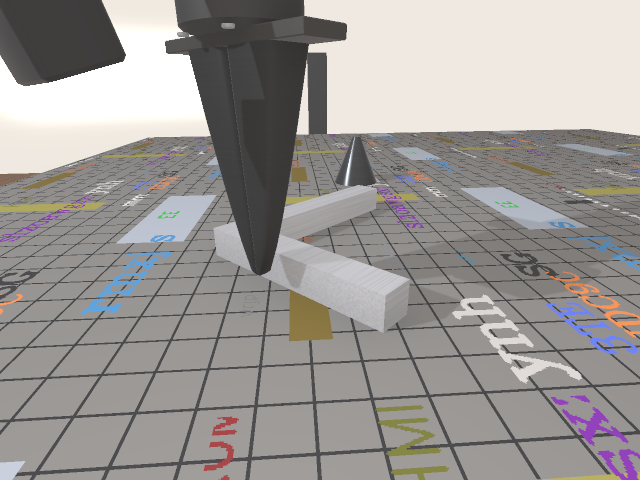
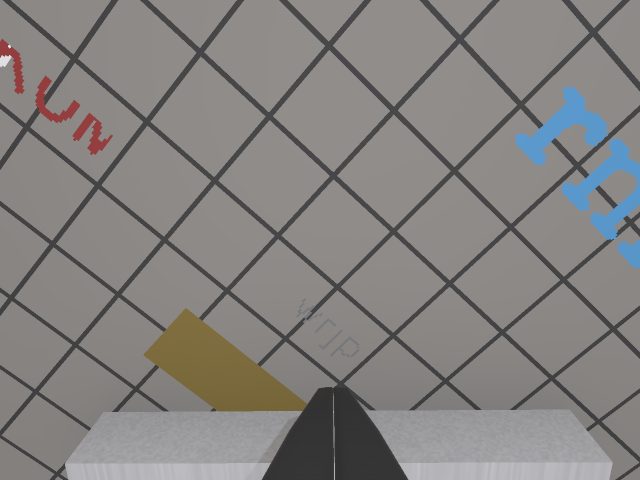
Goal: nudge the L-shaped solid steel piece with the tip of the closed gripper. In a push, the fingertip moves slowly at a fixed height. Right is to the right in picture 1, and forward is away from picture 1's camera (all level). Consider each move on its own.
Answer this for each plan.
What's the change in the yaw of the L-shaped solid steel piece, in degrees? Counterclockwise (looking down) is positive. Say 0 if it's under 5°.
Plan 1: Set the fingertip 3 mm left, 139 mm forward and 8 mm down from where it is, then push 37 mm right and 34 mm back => -12
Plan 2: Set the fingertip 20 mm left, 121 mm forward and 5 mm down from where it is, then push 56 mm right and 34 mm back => -13
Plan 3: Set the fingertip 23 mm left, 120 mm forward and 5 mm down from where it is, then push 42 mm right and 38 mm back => 0
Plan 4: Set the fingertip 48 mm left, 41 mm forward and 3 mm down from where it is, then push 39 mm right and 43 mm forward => -17
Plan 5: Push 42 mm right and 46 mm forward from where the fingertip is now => 14
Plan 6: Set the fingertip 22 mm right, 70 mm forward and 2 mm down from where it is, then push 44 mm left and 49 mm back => 0
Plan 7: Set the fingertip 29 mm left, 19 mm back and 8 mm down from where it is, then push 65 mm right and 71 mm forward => 9
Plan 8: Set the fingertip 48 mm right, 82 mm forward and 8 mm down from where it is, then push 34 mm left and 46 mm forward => 10
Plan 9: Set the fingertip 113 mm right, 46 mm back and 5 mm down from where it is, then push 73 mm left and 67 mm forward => 0
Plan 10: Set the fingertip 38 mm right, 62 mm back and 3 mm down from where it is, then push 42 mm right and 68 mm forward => 20
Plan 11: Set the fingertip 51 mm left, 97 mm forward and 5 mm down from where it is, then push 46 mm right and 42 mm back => 17
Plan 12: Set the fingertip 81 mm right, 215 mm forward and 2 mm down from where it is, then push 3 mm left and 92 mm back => -10
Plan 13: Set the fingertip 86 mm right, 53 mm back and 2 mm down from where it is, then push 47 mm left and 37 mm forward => -8
